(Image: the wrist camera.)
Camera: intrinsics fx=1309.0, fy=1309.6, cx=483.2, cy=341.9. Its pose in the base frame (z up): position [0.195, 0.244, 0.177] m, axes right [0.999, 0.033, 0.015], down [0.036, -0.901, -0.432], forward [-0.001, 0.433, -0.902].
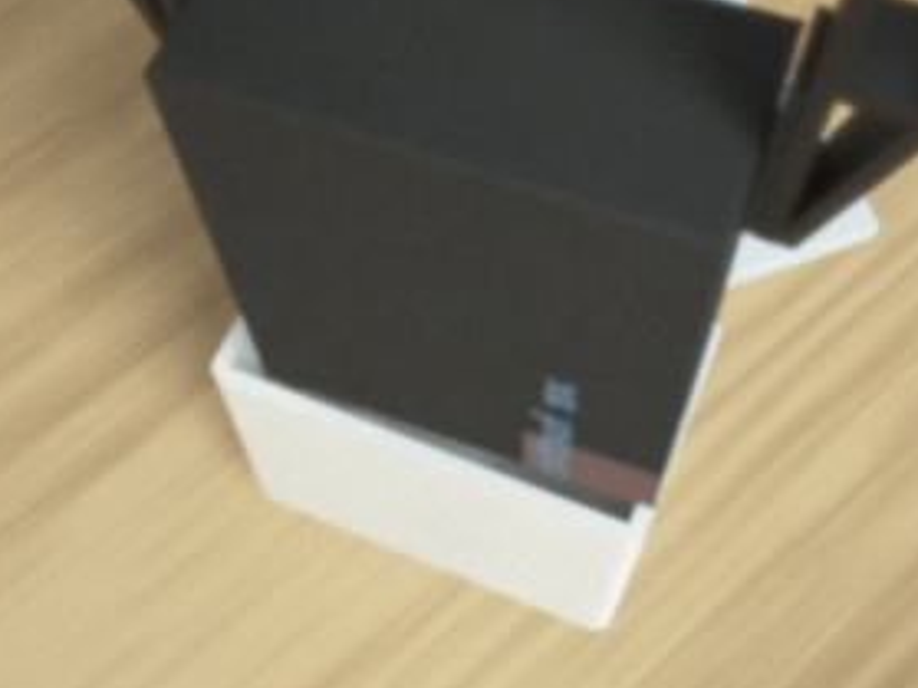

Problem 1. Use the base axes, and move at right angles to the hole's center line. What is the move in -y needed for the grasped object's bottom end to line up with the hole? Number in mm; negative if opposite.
-5
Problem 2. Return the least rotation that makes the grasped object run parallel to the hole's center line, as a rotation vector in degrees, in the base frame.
[1, 2, 0]
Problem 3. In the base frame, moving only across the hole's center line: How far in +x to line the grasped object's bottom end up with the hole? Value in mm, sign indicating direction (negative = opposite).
-2
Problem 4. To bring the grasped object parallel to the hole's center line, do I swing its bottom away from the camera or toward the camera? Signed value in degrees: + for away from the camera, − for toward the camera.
1
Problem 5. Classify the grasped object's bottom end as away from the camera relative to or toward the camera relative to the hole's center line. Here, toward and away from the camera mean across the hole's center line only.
toward
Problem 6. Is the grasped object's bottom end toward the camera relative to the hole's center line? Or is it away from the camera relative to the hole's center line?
toward
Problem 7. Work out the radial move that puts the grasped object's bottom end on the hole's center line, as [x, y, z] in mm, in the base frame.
[-2.4, 4.9, 0.0]
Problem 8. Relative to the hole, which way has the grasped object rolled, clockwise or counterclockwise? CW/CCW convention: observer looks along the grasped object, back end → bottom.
counterclockwise
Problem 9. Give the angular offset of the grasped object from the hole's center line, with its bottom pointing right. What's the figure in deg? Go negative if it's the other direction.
2
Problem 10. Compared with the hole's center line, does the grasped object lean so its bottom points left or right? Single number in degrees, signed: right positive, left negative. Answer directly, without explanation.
2
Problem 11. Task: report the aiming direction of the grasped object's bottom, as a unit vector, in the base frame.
[0.04, -0.01, -1.00]
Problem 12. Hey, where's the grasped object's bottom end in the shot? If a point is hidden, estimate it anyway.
(489, 359)
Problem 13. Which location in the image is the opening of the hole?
(468, 348)
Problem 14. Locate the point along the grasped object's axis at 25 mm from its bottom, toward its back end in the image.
(484, 241)
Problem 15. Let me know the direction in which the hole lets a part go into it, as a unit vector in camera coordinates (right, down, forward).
[-0.01, 0.43, 0.90]
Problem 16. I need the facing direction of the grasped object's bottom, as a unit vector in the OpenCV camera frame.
[0.02, 0.44, 0.90]
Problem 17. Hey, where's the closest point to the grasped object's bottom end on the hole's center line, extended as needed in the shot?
(469, 317)
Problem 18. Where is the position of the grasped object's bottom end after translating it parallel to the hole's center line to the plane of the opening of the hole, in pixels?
(488, 387)
